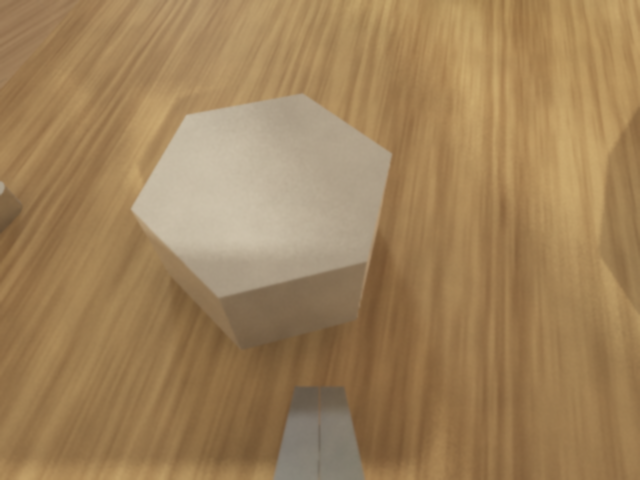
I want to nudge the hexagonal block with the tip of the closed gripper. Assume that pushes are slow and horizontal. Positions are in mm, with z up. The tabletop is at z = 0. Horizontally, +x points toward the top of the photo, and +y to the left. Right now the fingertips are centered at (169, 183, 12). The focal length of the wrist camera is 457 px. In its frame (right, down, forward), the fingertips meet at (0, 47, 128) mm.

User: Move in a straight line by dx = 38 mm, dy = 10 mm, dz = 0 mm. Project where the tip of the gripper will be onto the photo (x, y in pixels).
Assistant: (289, 285)

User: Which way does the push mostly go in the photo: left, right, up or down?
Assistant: up

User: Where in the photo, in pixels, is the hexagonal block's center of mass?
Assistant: (272, 218)

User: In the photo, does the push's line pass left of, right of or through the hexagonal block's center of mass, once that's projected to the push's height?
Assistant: Through it

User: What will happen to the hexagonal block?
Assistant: It slides along with almost no turn.
